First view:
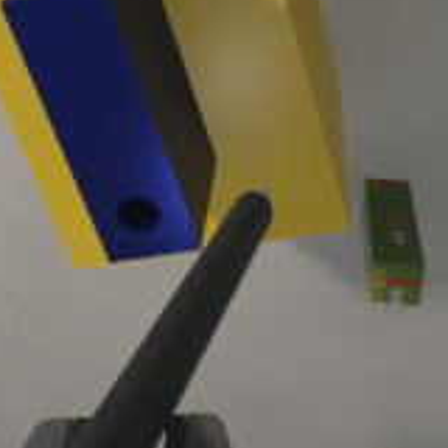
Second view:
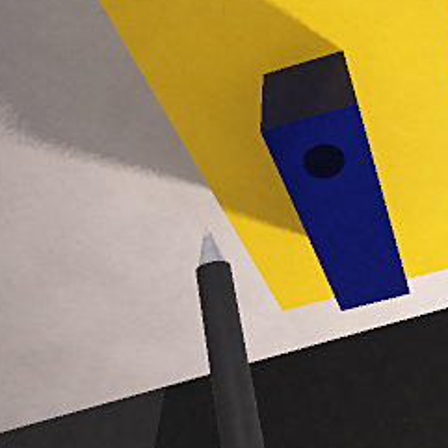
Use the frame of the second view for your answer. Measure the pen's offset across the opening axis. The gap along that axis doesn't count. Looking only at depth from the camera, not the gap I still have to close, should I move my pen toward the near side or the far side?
Toward the near side.
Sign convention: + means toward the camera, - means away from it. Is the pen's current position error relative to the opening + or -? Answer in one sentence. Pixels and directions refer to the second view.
The error is -.
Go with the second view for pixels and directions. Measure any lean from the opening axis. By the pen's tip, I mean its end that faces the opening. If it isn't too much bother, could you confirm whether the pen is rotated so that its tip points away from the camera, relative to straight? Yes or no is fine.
No
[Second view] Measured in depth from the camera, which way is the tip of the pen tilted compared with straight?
Toward the camera
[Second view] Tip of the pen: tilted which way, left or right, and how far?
12.9° to the left
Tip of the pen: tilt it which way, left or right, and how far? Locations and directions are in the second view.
12.9° to the right
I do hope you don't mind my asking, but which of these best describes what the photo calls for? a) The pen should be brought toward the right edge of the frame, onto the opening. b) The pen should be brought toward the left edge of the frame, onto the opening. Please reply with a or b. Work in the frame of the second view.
a
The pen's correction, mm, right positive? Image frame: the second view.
27.9 mm
